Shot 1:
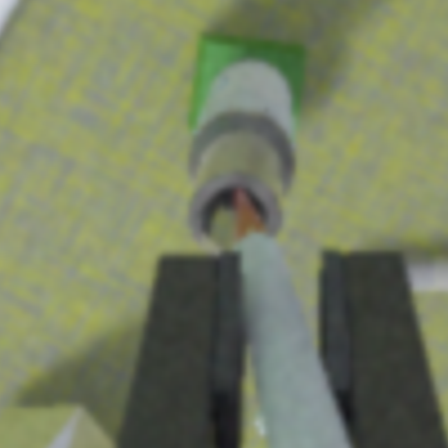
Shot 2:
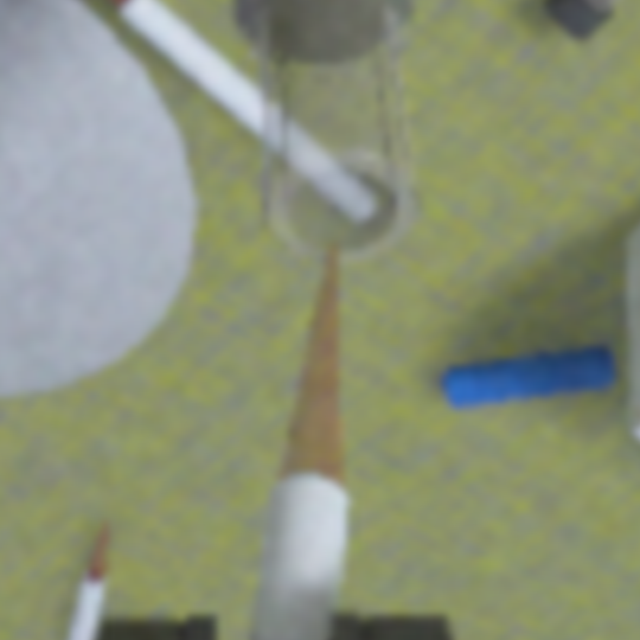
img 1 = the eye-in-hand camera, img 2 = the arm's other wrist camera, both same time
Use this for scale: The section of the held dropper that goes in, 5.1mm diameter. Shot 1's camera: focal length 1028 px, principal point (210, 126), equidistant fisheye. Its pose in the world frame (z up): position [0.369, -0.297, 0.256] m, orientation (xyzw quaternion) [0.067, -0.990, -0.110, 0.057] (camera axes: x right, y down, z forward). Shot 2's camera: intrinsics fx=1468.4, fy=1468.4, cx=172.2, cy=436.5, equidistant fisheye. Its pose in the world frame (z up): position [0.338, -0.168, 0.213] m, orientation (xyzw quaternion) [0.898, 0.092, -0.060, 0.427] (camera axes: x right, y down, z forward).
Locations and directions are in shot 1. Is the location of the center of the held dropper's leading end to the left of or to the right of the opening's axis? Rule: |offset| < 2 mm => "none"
none
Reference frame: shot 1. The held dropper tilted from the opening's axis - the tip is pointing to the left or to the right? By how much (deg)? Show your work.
Tip at (238, 191)
50 mm back along its center line: (276, 331)
If it were straight, that would be at (220, 327)
The difference has a component of 56.2 px to the right
At about 10.25 px/mm, that's 56.2 / 10.25 = 5.5 mm
Its rear end leans asin(5.5 / 50) = 6° that way, so its tip points to the left
Answer: left, 6°
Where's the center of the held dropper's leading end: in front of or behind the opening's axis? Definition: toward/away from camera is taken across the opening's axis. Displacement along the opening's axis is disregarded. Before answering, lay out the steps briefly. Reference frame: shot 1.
Shot 1: tip at (238, 191), opening at (234, 218)
Shot 2: tip at (332, 248), opening at (341, 211)
Let g be the gap along the axis, d the offset away from shot 1's camera, and s the offset to the right in shot 1
s ≈ 0.1 mm
In shot 1 it looks -4.1 mm out along the axis: 0.3 g + 0.96 d = -4.1
In shot 2 it looks 3.2 mm out along the axis: 0.67 g - 0.72 d - 0.17 s = 3.2
Solving: g = 0.2 mm, d = -4.3 mm
Answer: in front
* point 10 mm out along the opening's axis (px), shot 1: (231, 240)
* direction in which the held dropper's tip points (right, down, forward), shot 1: [-0.05, -0.22, 0.98]
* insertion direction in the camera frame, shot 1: [0.06, -0.21, 0.98]
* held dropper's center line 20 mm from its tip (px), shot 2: (316, 416)
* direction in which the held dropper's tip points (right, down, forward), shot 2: [0.14, -0.77, 0.63]
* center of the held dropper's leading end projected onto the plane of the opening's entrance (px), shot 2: (332, 246)
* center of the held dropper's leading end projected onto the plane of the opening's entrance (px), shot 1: (238, 190)
